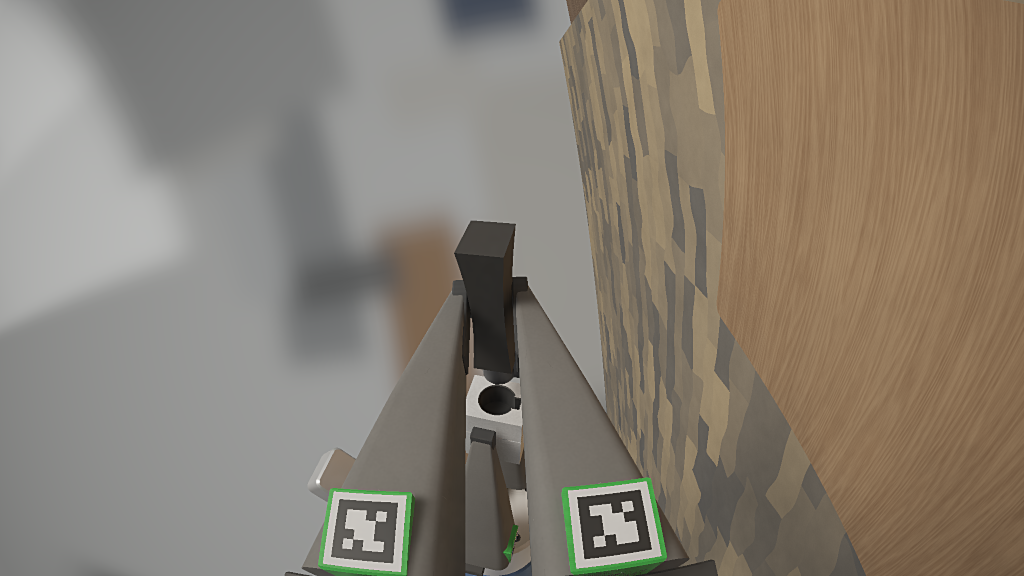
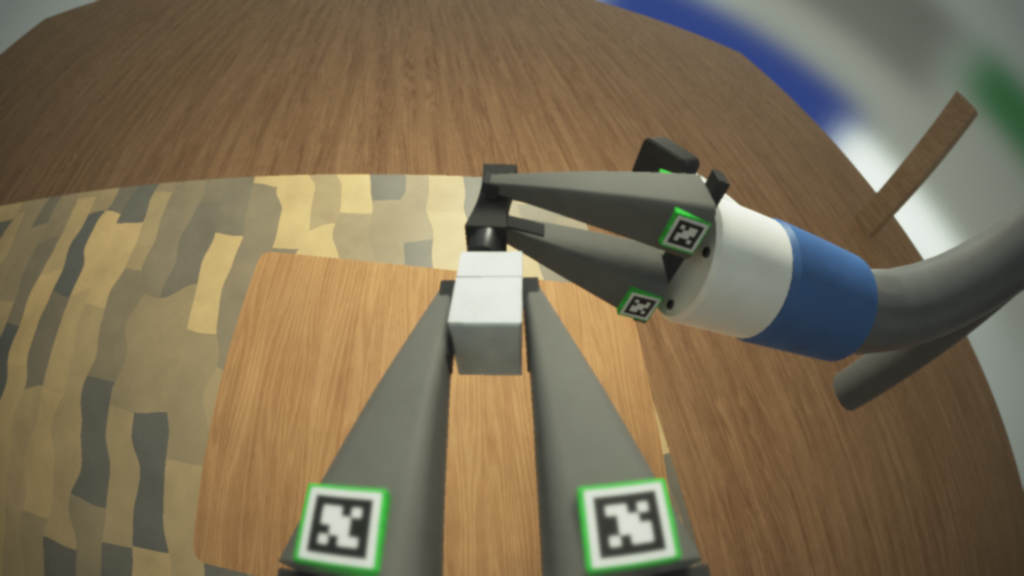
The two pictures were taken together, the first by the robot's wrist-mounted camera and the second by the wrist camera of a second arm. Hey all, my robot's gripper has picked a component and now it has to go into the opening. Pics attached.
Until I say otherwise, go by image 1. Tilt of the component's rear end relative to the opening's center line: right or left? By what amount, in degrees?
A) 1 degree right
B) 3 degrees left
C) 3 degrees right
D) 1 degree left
B
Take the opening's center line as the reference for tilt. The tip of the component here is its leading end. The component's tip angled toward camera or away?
away
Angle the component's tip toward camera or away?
toward
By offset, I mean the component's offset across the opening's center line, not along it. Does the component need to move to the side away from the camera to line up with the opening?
No
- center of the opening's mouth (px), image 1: (497, 399)
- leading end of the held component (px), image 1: (499, 371)
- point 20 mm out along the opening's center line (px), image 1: (496, 367)
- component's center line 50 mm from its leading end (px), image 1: (489, 271)
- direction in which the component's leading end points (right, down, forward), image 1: [0.04, 0.74, 0.67]
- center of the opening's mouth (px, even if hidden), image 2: (493, 279)
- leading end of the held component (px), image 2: (482, 259)
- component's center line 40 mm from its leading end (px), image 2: (495, 200)
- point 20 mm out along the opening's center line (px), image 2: (496, 245)
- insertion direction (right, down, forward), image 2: [-0.03, 0.67, -0.74]
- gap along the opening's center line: 12 mm
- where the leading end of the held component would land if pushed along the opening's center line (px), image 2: (479, 279)
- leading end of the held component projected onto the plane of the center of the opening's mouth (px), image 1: (499, 389)
